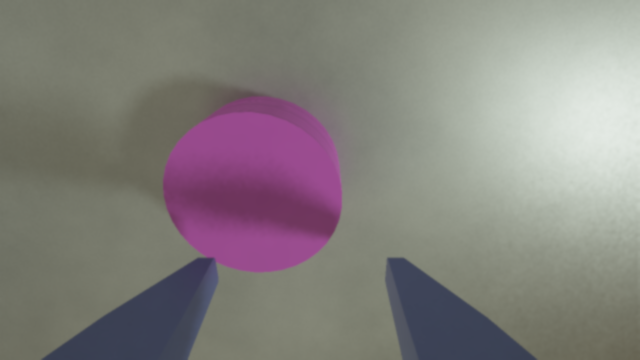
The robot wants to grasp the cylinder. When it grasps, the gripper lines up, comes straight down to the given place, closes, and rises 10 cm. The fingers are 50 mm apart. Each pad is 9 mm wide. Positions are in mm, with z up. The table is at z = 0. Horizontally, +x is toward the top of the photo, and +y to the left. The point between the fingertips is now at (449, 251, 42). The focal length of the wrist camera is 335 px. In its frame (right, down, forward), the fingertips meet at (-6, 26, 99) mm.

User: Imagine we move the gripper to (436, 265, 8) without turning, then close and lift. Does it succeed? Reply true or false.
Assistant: false

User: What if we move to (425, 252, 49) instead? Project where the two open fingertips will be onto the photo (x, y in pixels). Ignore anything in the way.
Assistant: (216, 344) and (379, 345)

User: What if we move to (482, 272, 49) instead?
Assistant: (100, 175) and (309, 174)
